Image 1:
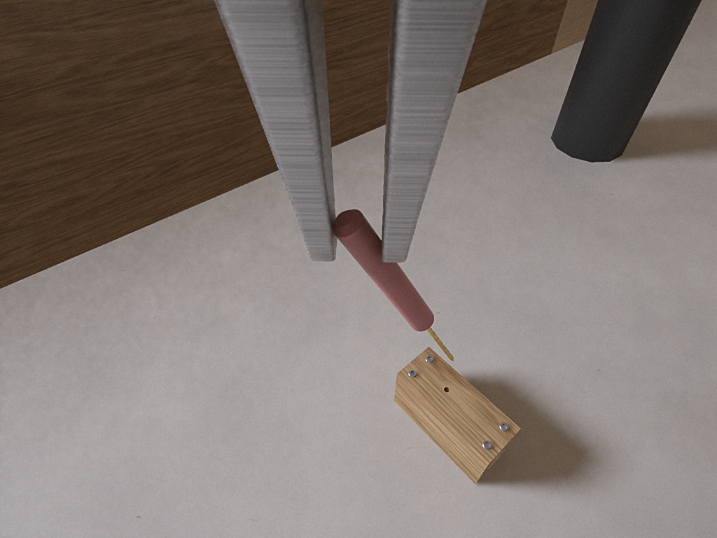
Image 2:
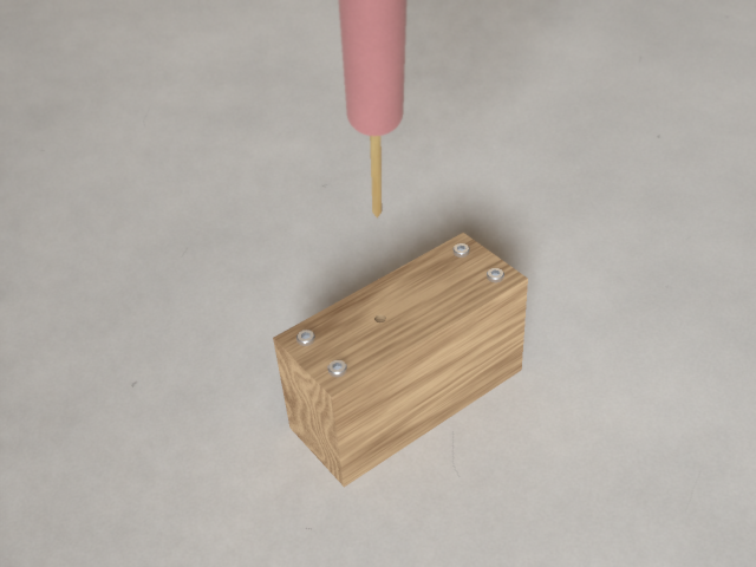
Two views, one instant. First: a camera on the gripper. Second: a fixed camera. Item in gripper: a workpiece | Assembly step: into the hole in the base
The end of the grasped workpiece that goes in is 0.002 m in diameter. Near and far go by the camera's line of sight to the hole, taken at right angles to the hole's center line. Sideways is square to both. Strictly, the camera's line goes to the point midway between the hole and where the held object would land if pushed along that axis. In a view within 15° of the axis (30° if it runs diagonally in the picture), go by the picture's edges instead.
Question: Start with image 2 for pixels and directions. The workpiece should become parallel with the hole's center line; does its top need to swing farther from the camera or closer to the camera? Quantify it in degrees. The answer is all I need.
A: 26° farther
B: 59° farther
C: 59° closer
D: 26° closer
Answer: A

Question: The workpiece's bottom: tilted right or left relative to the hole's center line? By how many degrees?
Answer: left, 1°

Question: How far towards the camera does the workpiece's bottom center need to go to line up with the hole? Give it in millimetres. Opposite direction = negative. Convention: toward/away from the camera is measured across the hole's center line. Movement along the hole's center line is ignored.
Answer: -2

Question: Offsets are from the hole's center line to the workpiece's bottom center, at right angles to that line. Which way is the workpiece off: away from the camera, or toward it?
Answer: toward

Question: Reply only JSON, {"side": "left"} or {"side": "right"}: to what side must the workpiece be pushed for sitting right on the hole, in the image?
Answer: {"side": "left"}

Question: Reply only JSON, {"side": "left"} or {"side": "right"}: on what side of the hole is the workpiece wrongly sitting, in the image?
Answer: {"side": "right"}
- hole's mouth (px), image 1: [446, 389]
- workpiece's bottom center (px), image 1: [453, 360]
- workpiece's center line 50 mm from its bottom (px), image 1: [412, 307]
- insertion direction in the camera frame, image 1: [0.01, 0.65, 0.76]
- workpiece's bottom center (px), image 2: [377, 217]
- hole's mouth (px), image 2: [380, 318]
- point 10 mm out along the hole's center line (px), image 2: [377, 286]
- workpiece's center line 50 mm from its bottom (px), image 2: [374, 76]
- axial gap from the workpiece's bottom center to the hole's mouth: 31 mm
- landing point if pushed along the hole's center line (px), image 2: [384, 323]
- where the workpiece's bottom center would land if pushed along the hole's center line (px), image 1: [443, 391]

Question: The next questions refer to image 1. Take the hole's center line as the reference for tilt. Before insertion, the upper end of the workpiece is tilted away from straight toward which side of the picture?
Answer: Left

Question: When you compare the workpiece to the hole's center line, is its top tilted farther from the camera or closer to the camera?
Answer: closer
